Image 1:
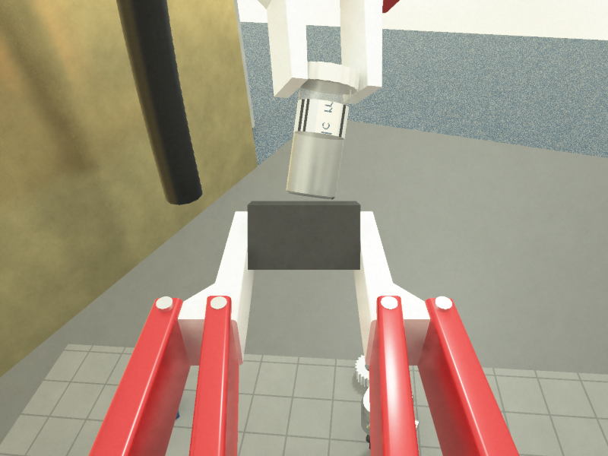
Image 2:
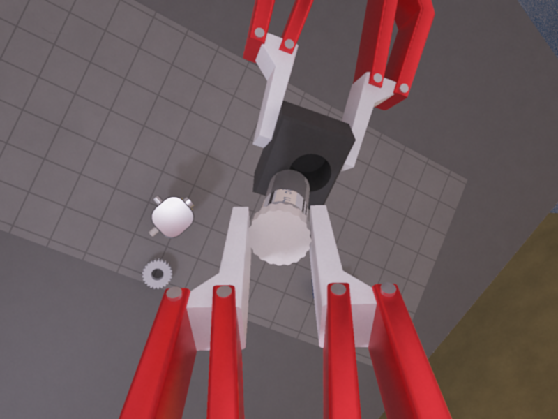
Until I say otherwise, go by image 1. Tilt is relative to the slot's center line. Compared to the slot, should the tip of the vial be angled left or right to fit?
Right.
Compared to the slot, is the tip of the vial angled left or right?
Left.
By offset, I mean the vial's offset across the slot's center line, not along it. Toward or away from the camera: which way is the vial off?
Away from the camera
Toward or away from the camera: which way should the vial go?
Toward the camera
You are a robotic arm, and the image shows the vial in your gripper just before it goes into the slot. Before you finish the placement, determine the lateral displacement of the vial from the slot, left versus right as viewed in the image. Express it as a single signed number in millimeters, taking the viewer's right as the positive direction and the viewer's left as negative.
+7 mm
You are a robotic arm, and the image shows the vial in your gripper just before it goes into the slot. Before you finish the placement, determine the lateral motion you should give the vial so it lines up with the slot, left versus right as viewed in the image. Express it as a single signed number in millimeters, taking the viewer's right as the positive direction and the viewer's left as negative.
-7 mm
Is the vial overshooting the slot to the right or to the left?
right
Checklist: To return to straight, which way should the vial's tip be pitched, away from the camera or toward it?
The tip should be pitched 3° toward the camera.
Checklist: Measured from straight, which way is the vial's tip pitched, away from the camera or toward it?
The tip is pitched 3° away from the camera.
